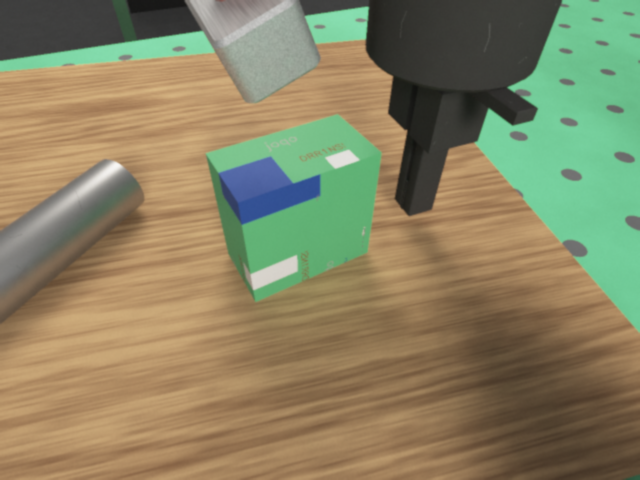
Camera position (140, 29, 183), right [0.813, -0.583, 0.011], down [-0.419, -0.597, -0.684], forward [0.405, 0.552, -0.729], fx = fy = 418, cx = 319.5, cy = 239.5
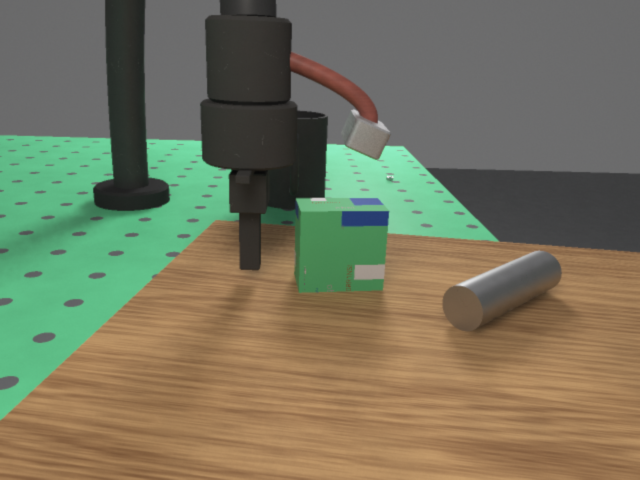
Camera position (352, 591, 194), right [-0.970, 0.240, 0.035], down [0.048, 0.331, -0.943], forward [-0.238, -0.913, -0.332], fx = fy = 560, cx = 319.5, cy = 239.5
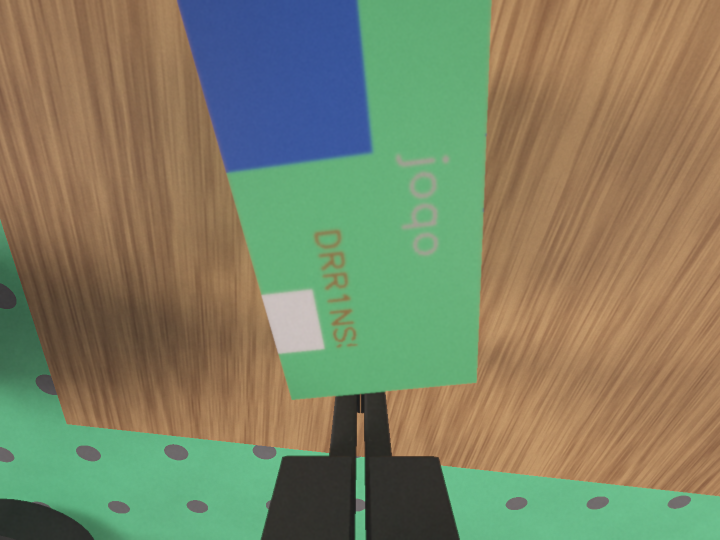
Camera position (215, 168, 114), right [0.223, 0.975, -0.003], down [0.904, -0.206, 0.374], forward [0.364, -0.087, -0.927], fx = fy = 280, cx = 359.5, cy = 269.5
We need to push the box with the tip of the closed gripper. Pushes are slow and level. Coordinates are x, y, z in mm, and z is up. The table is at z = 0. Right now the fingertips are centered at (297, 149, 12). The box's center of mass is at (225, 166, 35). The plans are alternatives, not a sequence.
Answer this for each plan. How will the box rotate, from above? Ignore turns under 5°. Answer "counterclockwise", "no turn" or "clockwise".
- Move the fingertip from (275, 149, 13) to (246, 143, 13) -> clockwise
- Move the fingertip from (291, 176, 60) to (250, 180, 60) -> counterclockwise
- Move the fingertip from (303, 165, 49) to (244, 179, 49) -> counterclockwise
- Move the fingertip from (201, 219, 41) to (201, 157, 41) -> counterclockwise
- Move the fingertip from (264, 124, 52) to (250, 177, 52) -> counterclockwise
